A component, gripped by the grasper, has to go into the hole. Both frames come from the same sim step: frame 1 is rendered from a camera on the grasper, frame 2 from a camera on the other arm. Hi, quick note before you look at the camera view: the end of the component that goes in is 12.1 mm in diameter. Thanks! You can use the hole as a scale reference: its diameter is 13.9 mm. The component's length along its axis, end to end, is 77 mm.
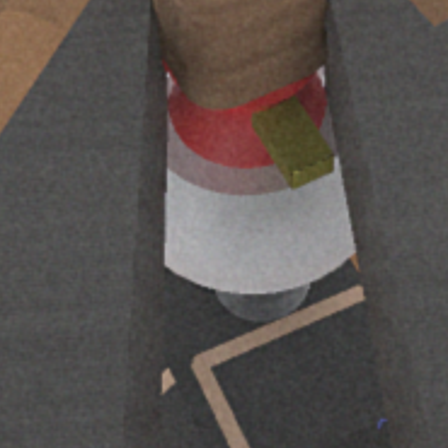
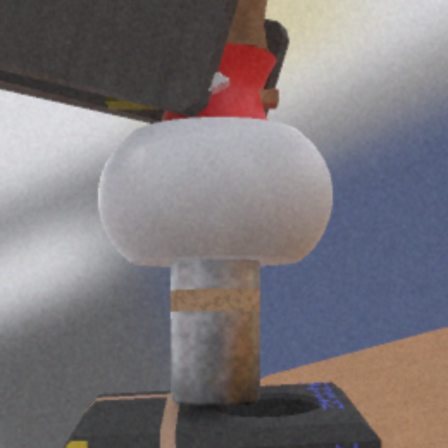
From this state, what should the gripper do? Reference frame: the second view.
Tilt the component's back end 2° left and 7° toward the camera, pivoting on its tip. Shift the component 0.72 cm right and 0.19 cm away from the camera. Then slide it straight in.
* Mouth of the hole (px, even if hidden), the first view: [222, 239]
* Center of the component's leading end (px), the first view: [261, 277]
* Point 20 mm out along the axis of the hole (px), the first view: [233, 145]
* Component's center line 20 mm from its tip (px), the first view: [253, 185]
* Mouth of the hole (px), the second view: [268, 404]
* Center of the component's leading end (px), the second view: [216, 402]
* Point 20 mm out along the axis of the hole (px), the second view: [262, 259]
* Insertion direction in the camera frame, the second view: [0.06, 0.98, 0.19]
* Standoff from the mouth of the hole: 0.11 cm
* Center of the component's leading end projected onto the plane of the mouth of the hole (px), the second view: [216, 409]
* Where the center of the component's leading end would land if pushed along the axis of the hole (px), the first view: [260, 282]
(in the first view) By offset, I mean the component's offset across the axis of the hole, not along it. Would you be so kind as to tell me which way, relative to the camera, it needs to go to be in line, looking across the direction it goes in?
Away from the camera
